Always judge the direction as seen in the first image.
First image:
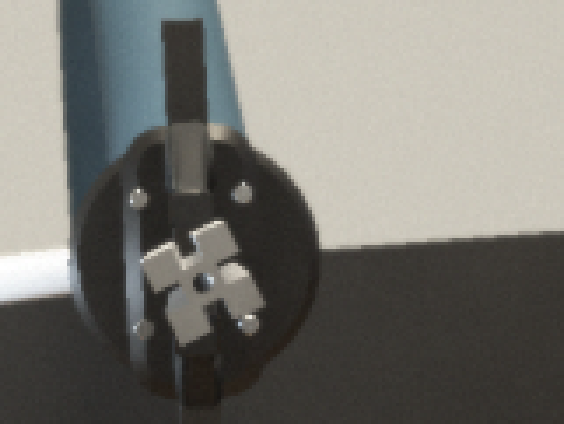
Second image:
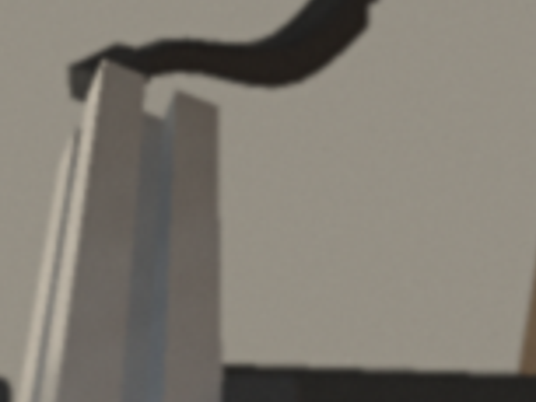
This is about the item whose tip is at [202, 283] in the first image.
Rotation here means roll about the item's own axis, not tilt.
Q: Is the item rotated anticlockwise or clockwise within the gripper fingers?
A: Anticlockwise
